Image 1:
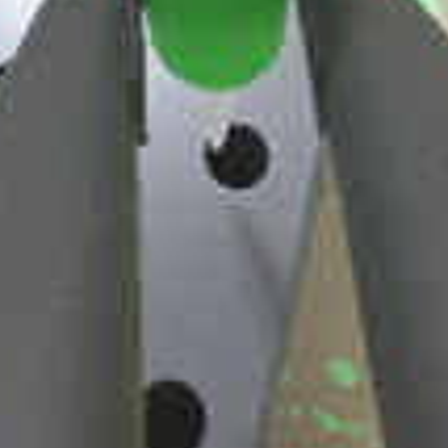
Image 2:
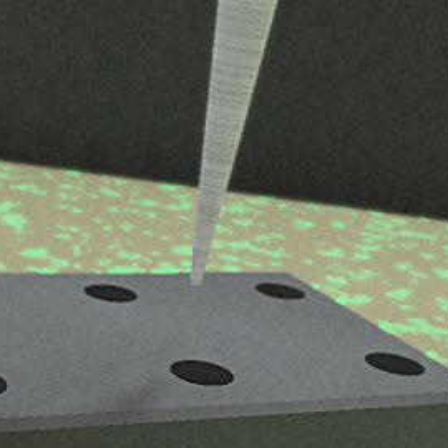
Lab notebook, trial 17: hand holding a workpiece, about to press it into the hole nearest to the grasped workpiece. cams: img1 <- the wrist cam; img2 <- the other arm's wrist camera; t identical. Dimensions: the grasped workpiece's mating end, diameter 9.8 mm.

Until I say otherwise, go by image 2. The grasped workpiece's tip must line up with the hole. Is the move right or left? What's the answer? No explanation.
Right
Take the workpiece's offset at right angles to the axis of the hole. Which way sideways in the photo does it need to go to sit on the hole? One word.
right
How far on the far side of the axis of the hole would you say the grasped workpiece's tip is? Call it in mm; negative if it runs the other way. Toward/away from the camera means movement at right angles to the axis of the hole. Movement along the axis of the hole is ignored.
0.6
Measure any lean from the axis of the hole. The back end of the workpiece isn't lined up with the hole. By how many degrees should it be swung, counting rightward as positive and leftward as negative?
-2°
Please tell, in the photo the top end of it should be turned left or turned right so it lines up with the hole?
left
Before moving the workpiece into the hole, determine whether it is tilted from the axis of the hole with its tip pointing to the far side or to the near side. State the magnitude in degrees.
1° to the far side
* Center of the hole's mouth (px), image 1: [236, 155]
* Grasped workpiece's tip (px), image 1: [216, 142]
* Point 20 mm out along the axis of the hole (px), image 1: [233, 122]
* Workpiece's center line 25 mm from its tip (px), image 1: [215, 94]
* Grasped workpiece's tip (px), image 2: [194, 283]
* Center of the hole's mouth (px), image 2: [201, 372]
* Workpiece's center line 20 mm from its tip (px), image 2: [215, 171]
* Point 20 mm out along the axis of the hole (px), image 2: [219, 263]
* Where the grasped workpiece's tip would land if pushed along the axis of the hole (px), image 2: [182, 368]
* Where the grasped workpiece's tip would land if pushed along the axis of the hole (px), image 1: [219, 167]
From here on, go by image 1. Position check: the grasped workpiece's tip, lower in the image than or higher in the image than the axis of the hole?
Lower
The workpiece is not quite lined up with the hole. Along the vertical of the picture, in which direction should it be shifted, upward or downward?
Upward
